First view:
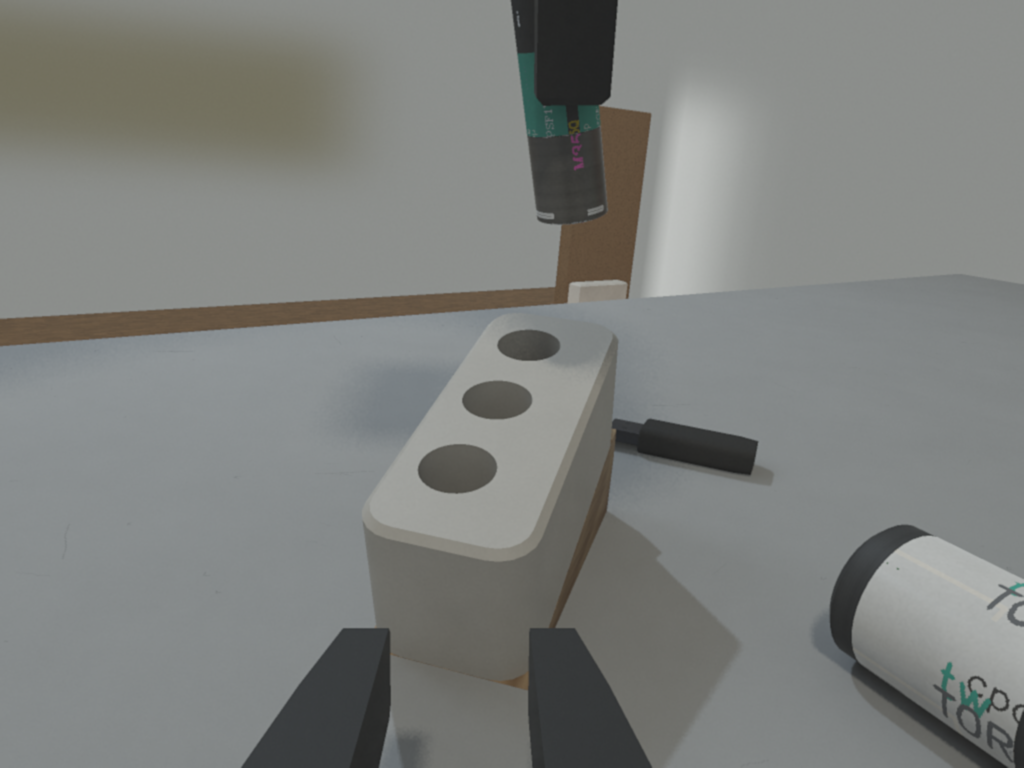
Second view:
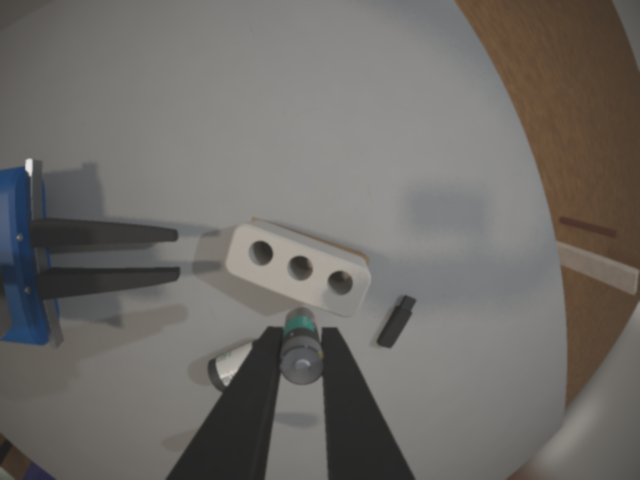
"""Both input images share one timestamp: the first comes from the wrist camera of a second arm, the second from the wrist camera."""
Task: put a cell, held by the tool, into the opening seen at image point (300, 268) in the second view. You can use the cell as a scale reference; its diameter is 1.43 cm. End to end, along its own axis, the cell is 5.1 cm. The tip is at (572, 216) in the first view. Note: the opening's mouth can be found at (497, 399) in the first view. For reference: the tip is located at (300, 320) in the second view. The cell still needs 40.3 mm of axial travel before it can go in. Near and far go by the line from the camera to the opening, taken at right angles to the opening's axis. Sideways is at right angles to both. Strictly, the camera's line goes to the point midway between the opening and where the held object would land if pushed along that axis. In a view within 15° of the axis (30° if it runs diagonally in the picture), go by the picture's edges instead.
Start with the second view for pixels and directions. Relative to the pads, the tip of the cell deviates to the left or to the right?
Left

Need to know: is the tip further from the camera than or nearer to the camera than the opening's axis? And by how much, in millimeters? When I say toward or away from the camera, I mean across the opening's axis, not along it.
12.5 mm further

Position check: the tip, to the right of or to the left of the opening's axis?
Right

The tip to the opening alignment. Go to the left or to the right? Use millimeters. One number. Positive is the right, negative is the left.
-10.9

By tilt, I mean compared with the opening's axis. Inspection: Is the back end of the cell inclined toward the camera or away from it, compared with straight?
The back end is inclined 10° toward the camera.

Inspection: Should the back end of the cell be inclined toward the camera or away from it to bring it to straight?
The back end should be inclined 10° away from the camera.

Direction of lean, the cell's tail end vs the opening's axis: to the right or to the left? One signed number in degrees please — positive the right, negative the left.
5
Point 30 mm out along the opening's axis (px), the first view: (495, 275)
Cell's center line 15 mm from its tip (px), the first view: (564, 140)
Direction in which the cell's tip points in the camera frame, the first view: [0.13, 0.90, 0.40]
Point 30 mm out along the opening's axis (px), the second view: (291, 282)
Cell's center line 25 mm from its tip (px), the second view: (301, 338)
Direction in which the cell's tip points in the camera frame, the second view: [-0.08, -0.02, 1.00]
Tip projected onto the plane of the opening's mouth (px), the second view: (309, 293)
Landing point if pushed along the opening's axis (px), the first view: (565, 384)

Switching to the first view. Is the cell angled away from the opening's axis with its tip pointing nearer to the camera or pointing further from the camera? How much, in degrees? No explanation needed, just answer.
8° nearer

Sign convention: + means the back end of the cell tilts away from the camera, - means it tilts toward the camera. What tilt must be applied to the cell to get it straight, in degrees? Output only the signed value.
-8
